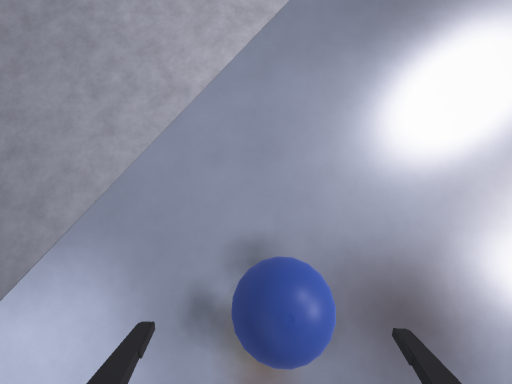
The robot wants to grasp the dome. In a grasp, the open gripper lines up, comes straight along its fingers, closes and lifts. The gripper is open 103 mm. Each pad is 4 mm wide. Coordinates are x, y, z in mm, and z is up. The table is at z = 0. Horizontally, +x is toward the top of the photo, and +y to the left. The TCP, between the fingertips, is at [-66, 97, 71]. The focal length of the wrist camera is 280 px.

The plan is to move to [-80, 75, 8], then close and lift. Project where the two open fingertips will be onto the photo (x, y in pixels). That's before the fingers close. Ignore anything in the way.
[220, 326] and [380, 330]

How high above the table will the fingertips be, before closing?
8 mm

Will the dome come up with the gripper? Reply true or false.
true
